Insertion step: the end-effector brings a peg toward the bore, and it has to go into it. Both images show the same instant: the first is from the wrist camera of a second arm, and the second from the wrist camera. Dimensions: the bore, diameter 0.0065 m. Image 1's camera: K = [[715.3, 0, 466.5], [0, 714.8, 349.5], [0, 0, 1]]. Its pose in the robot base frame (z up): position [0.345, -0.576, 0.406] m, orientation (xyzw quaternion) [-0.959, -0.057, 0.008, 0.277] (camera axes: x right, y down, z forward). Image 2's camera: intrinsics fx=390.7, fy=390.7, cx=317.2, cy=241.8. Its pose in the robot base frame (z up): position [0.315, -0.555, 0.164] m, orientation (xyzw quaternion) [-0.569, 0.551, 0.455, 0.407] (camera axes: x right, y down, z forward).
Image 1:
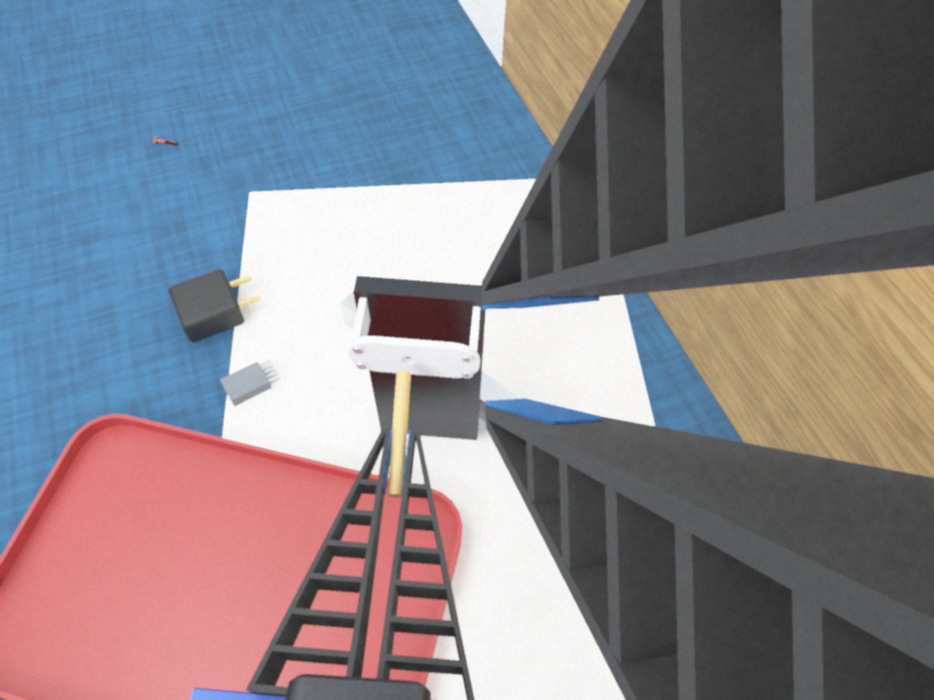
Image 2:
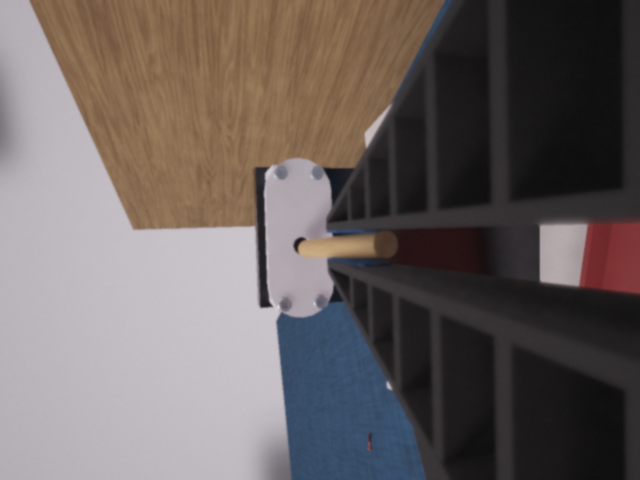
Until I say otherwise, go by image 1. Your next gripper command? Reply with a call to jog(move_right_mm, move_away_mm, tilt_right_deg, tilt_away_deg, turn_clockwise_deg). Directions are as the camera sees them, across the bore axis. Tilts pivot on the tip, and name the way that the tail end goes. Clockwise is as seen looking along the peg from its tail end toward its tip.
jog(1.0, -0.3, -4, -5, 0)
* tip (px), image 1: (403, 373)
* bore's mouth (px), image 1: (407, 360)
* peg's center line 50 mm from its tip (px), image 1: (396, 483)
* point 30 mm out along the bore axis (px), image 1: (398, 421)
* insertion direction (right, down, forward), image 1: [0.08, -0.84, 0.53]
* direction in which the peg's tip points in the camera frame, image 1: [0.02, -0.89, 0.45]
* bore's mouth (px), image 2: (302, 245)
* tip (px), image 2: (306, 249)
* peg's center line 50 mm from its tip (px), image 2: (375, 244)
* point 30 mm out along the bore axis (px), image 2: (324, 249)
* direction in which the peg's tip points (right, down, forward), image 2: [-0.35, 0.04, 0.94]
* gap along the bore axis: 6 mm
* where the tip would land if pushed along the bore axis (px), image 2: (302, 248)
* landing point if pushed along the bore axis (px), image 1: (405, 360)
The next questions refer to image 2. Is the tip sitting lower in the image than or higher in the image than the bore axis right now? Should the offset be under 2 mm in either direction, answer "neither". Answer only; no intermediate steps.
neither
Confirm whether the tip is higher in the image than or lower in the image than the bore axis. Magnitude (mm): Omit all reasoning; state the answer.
lower, 1 mm
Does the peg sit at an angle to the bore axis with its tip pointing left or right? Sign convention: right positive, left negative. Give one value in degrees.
-5
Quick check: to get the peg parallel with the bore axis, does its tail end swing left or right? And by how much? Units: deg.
left, 5°
